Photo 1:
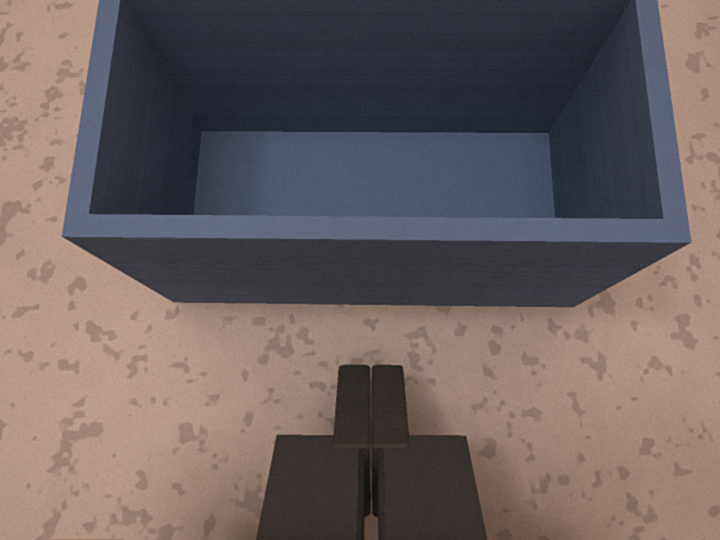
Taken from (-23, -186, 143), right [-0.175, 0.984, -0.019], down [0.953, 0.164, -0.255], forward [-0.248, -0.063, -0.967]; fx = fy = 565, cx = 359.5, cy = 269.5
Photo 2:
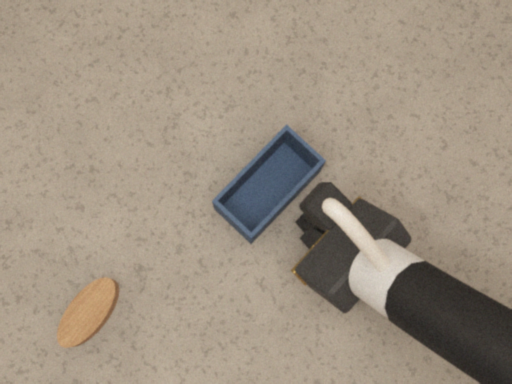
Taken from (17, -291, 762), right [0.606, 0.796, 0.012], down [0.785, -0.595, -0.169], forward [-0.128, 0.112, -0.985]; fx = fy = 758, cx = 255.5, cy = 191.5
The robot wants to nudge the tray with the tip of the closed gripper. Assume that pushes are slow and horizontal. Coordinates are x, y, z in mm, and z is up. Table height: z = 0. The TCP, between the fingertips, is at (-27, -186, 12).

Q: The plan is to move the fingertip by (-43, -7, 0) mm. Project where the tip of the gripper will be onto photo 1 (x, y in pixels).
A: (373, 219)

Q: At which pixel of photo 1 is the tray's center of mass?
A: (373, 174)

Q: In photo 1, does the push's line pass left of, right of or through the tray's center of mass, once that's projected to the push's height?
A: Through it

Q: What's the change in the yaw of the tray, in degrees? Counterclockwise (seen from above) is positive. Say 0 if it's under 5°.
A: 0
